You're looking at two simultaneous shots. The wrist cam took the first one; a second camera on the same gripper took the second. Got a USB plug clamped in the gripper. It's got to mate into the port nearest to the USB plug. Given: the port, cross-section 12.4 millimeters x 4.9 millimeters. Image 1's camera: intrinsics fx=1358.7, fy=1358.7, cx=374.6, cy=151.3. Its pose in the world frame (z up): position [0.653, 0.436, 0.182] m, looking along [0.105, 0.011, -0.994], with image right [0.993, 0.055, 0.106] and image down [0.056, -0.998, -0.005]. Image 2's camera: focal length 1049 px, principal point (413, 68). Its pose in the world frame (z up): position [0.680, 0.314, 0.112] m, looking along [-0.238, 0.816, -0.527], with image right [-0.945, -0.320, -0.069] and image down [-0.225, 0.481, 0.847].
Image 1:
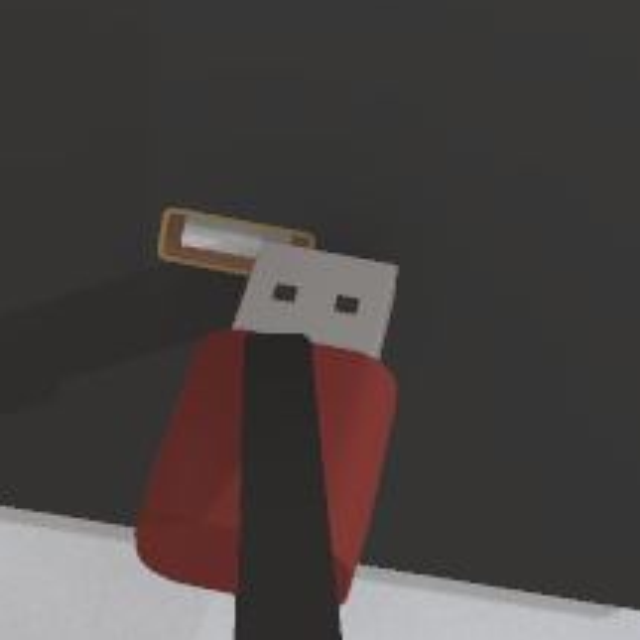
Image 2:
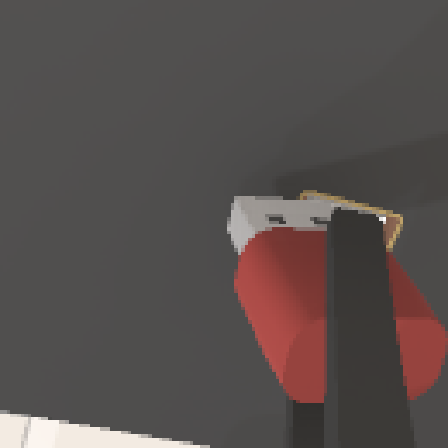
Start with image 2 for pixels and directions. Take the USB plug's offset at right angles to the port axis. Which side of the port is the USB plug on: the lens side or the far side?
the lens side

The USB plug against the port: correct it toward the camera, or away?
away

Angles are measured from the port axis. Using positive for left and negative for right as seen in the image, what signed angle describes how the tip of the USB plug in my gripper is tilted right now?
11°

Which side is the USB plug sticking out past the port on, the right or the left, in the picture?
left

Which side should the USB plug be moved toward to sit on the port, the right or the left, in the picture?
right

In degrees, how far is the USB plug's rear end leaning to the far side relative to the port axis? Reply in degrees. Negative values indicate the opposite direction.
-4

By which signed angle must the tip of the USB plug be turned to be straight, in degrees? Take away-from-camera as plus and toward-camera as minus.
-4°

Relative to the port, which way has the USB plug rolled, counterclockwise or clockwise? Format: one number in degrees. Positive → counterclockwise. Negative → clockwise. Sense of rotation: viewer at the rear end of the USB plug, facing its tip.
+8

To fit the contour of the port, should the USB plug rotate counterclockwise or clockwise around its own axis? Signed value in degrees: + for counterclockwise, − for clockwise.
-8
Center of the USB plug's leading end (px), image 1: (329, 268)
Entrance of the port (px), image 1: (235, 246)
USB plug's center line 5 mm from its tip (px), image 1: (316, 310)
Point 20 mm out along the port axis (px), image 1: (207, 410)
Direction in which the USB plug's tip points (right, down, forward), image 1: [0.19, -0.65, 0.73]
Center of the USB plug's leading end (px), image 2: (280, 215)
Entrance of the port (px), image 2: (346, 222)
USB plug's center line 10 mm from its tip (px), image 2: (305, 257)
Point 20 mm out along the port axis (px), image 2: (374, 332)
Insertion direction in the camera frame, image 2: [-0.20, -0.43, 0.88]
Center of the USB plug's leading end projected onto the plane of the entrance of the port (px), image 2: (279, 209)
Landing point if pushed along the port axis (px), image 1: (329, 259)

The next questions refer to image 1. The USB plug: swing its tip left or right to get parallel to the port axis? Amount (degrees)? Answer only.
8° left

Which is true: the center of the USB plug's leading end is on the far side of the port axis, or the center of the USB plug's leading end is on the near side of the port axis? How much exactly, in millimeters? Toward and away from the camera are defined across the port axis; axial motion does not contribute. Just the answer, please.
0.1 mm to the far side
